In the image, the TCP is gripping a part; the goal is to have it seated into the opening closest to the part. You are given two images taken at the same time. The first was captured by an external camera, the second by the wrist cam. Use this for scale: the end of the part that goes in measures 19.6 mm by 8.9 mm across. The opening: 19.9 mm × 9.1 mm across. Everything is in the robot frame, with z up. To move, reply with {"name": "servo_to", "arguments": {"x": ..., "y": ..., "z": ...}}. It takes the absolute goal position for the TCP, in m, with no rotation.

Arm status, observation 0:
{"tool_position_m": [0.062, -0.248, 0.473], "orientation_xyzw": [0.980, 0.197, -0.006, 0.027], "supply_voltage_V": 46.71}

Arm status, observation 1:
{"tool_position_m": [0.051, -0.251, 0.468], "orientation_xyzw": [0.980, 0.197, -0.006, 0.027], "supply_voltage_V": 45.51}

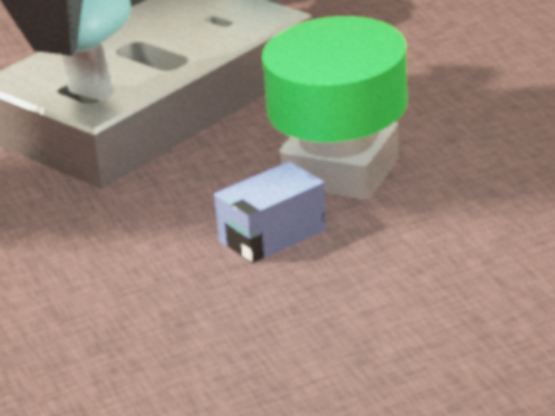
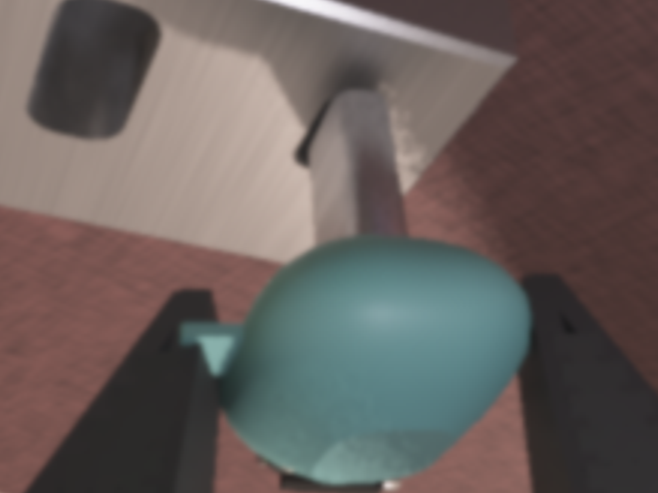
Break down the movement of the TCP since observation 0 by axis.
[-0.011, -0.003, -0.005]
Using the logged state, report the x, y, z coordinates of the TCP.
[0.051, -0.251, 0.468]
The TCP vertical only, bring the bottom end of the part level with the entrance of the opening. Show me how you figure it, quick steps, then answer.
Now at [0.051, -0.251, 0.468]
Move by [0.000, 0.000, -0.003]
x: 0.051 + 0.000 = 0.051
y: -0.251 + 0.000 = -0.251
z: 0.468 - 0.003 = 0.465
Answer: {"name": "servo_to", "arguments": {"x": 0.051, "y": -0.251, "z": 0.465}}
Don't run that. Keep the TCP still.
{"name": "servo_to", "arguments": {"x": 0.051, "y": -0.251, "z": 0.468}}
